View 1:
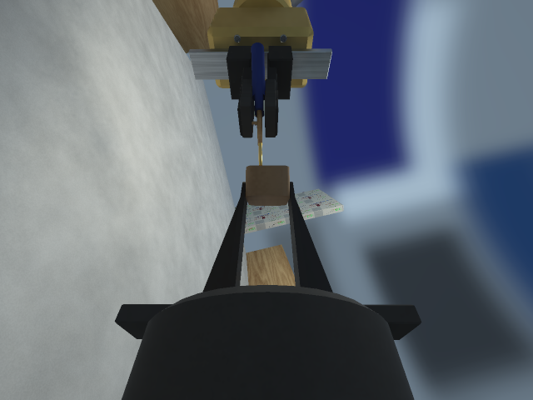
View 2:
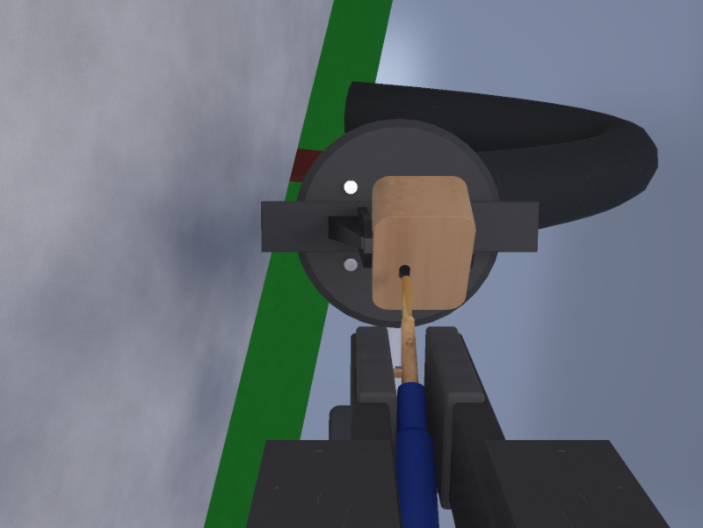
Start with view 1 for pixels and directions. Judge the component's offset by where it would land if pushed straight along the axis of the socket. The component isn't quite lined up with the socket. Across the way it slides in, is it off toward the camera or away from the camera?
away
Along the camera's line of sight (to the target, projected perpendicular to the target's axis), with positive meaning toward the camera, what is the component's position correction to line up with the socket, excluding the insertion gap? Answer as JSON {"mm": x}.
{"mm": 1.2}
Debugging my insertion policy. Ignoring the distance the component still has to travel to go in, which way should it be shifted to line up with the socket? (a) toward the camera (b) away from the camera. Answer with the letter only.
a
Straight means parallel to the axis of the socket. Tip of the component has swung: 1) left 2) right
2
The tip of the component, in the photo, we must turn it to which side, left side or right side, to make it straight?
left
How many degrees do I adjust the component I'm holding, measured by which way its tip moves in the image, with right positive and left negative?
-2°
